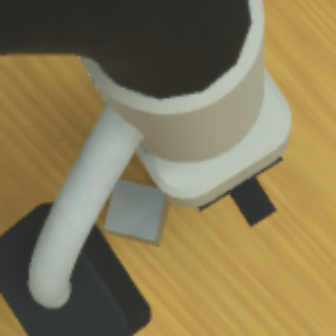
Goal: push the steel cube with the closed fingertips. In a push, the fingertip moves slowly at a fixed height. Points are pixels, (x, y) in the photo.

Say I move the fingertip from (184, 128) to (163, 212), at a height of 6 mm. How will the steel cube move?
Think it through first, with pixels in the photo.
In the photo, it goes mostly down.
The center of mass is at (138, 213).
The push's line passes right of the center of mass.
Pushing down, right of the center of mass, turns it clockwise.
Answer: It slides, and turns clockwise by about 40° (seen from above).
